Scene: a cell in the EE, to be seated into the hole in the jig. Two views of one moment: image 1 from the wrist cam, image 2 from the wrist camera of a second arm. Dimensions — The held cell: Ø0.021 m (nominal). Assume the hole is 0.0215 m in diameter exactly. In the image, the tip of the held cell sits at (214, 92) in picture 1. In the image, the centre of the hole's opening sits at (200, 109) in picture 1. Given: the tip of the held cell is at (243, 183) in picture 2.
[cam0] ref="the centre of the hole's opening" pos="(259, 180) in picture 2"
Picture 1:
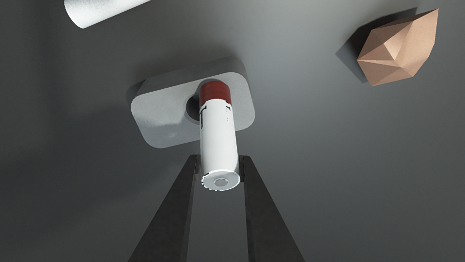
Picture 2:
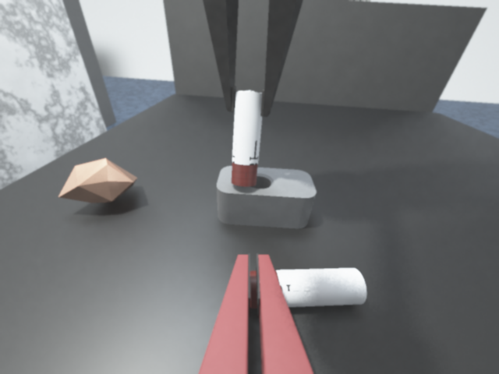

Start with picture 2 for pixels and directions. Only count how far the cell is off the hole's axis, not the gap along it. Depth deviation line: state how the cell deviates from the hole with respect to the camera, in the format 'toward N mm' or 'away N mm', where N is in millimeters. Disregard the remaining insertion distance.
toward 11 mm
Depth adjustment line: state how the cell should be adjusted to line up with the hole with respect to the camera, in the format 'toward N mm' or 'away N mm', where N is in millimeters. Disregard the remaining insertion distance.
away 11 mm
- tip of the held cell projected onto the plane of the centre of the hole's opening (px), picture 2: (243, 186)
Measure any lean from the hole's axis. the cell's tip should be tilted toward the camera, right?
no
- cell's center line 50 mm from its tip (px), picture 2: (248, 121)
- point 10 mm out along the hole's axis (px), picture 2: (260, 170)
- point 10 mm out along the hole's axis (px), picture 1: (199, 115)
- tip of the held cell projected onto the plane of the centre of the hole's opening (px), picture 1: (214, 90)
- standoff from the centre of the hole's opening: 3 mm
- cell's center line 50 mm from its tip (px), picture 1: (218, 151)
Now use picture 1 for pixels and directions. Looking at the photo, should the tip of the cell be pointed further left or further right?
It should be pointed further right.
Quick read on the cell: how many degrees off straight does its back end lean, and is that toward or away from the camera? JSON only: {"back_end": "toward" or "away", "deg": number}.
{"back_end": "away", "deg": 18}
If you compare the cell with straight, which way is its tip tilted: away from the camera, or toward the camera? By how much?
Toward the camera, 18 degrees
